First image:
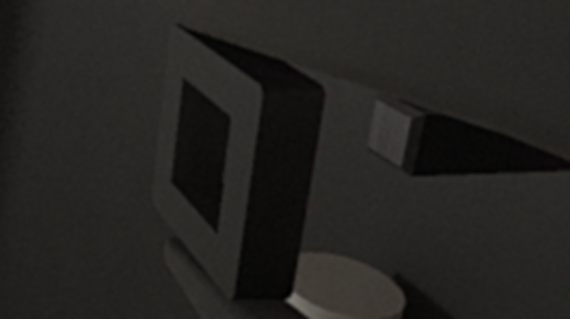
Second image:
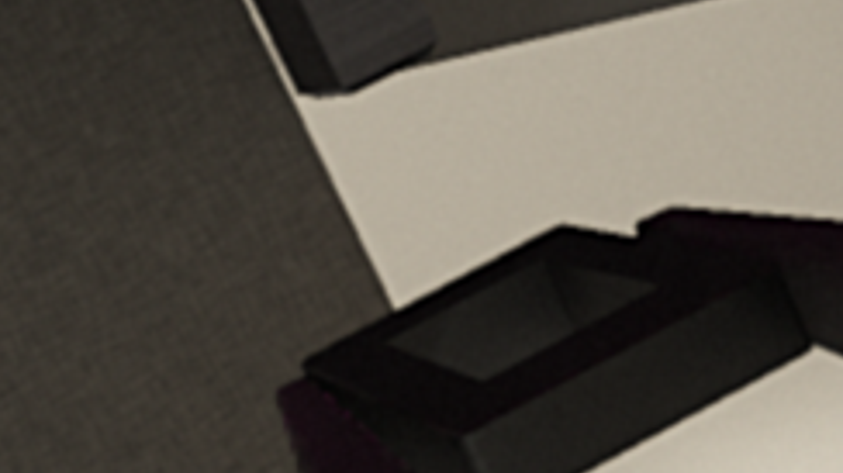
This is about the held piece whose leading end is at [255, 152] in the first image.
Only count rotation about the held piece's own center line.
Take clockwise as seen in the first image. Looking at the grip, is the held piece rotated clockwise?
yes
